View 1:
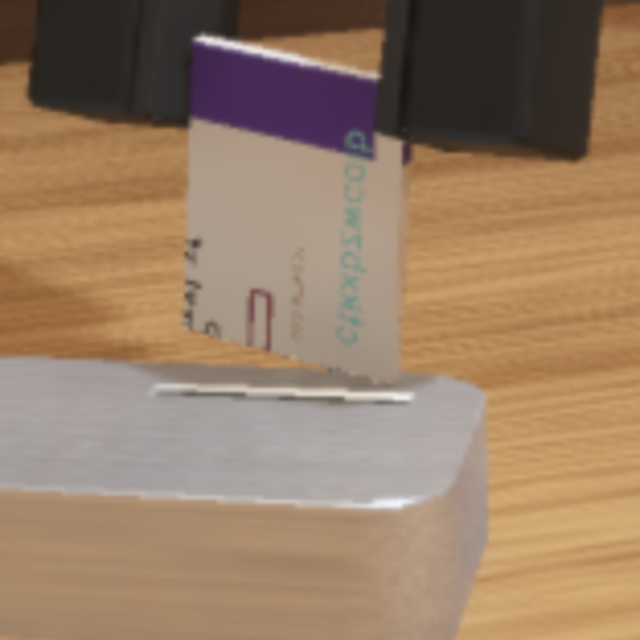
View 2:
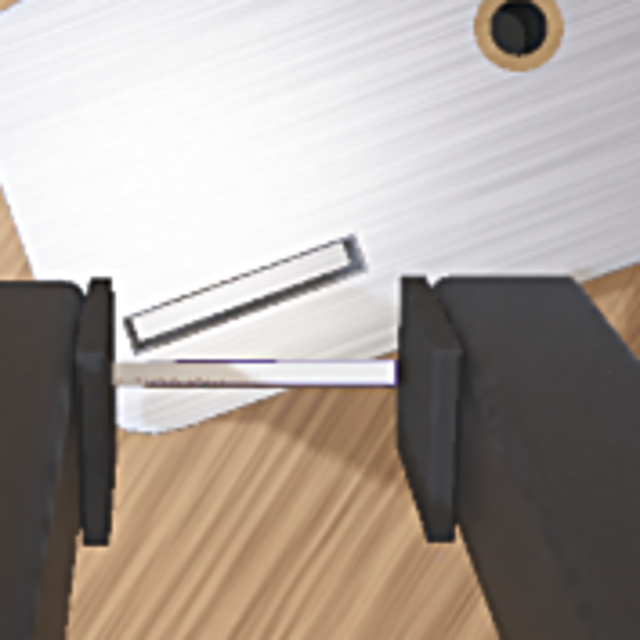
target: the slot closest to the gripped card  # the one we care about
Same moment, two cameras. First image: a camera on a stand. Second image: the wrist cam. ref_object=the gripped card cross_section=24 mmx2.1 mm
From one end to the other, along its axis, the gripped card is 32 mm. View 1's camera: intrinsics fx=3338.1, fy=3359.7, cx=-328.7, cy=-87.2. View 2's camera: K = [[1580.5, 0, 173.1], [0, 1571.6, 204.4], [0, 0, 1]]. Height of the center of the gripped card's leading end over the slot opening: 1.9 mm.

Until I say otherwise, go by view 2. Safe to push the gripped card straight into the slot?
No. Tilt the gripped card's rear end 8° right and 7° toward the bottom of the picture, pivoting on its leading end. Twist it 20° counterclockwise, as seen from its rear end. Shift the gripped card 4 mm left and 9 mm toward the top of the picture. Then push it straight in.
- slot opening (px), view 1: [279, 393]
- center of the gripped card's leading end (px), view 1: [289, 353]
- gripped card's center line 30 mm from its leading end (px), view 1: [301, 79]
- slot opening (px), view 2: [244, 294]
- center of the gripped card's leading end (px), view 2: [280, 378]
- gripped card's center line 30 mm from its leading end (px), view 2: [254, 372]
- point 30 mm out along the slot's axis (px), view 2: [259, 313]
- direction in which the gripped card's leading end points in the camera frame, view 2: [0.14, 0.12, 0.98]
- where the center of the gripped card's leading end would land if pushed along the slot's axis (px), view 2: [279, 376]
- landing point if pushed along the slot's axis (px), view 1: [289, 371]
